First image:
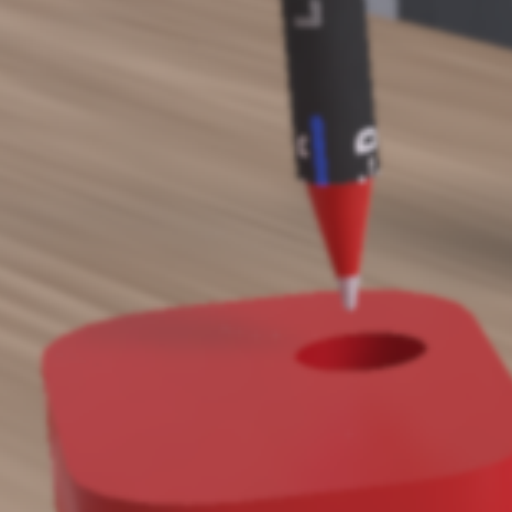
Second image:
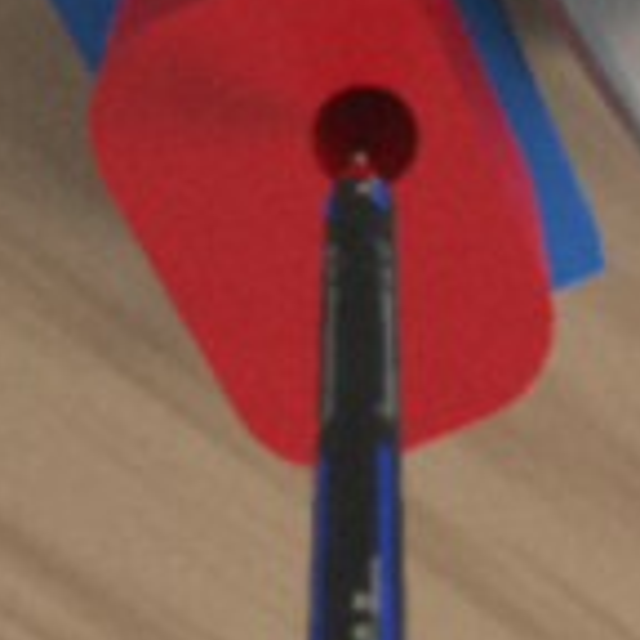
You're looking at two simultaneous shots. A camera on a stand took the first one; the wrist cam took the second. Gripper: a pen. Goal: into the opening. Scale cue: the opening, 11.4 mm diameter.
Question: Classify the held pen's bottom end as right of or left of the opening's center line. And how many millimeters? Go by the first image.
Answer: 0.7 mm left

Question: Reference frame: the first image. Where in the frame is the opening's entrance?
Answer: (360, 351)

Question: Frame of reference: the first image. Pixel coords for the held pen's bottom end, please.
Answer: (349, 308)

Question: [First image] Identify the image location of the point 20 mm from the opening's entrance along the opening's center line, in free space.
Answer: (344, 124)

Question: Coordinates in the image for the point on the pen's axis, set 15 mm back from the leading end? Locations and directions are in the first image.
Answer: (334, 138)

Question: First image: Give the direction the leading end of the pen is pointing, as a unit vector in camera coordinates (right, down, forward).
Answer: [0.09, 0.94, 0.34]

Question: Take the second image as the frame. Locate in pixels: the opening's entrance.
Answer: (364, 138)

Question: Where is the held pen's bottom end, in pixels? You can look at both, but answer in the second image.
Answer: (359, 158)

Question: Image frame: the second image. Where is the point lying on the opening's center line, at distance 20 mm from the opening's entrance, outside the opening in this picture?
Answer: (365, 217)

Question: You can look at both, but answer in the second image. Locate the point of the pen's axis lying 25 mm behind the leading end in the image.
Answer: (358, 268)

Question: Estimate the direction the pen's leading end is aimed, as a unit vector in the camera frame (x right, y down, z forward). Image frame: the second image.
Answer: [0.00, -0.64, 0.77]

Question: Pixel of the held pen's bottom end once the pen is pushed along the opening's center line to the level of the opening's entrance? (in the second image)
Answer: (359, 143)

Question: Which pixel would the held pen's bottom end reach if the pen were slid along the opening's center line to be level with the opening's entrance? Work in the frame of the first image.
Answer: (353, 353)

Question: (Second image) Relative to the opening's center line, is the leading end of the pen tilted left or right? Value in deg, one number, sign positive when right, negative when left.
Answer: 0

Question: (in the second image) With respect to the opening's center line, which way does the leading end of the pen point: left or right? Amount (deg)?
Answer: 0°
